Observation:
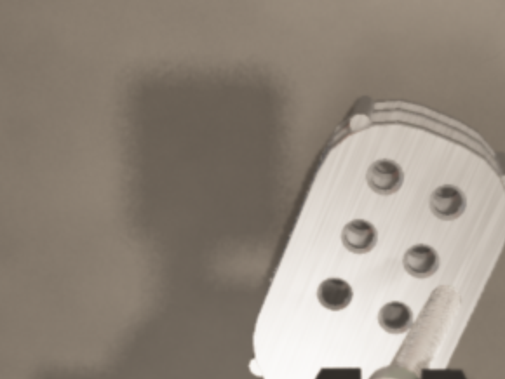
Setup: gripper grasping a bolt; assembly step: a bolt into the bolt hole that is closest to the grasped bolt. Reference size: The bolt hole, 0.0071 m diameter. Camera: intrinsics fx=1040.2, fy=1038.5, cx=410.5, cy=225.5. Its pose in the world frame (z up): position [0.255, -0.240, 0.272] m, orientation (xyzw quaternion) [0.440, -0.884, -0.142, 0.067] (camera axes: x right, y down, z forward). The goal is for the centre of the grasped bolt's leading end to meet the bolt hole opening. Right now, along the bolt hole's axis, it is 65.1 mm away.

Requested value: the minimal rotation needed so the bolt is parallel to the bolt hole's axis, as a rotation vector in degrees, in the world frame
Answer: [11, -8, 0]
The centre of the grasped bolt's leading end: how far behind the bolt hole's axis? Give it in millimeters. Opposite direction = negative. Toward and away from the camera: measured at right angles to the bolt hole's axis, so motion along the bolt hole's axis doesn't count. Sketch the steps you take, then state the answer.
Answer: Tip at (446, 299), bolt hole at (447, 202)
Gap along the axis ≈ 65.1 mm
Pushed straight in, it lands at (439, 197)
Its miss has a component of 5.6 px toward the viewer
Scale that way ≈ 3.94 px/mm
Offset = 5.6 / 3.94 = 1.4 mm
Answer: -1.4
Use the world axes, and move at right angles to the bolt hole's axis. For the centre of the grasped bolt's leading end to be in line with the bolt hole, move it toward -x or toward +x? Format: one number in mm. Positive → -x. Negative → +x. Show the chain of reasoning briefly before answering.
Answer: Move to the right ≈ 2.0 mm, along [-0.53, -0.85, 0.00]
Move away from the viewer ≈ 1.4 mm, along [-0.85, 0.53, 0.00]
x: 2.0 × -0.53 + 1.4 × -0.85 = -2.2 mm
Answer: 2.2
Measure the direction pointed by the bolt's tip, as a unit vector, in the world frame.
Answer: [-0.13, -0.18, -0.97]
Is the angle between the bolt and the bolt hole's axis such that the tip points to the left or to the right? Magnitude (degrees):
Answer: Right, 13 degrees
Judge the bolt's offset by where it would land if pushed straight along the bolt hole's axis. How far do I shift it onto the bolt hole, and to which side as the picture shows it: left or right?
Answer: 2.0 mm to the right
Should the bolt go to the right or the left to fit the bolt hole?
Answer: It should go to the right.
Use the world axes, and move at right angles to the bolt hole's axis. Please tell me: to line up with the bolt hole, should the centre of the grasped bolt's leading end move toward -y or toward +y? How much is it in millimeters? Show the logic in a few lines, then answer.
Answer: Move to the right ≈ 2.0 mm, along [-0.53, -0.85, 0.00]
Move away from the viewer ≈ 1.4 mm, along [-0.85, 0.53, 0.00]
y: 2.0 × -0.85 + 1.4 × 0.53 = -1.0 mm
Answer: -y, 1.0 mm
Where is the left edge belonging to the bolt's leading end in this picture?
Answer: (430, 298)
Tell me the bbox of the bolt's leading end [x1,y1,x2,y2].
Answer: [430, 284, 461, 313]
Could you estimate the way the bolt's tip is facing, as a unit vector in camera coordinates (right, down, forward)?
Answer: [0.23, -0.31, 0.92]
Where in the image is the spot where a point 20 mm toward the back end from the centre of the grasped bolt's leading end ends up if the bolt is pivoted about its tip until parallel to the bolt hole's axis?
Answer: (449, 344)
